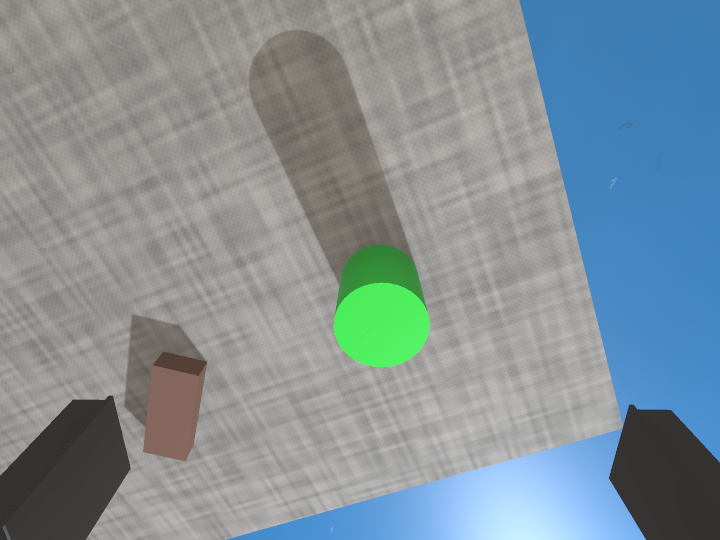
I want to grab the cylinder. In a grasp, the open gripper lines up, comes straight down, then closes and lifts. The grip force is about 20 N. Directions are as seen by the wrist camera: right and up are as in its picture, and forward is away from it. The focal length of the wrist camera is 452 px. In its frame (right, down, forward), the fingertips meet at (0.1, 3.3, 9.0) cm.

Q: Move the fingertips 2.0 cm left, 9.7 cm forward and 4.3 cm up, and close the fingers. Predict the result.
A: A finger catches its edge, and pushes it aside.

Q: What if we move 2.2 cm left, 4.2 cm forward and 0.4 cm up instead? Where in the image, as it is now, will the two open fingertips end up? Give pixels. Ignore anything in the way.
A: (120, 367) and (457, 373)

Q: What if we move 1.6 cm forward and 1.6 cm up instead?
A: (158, 340) and (578, 346)
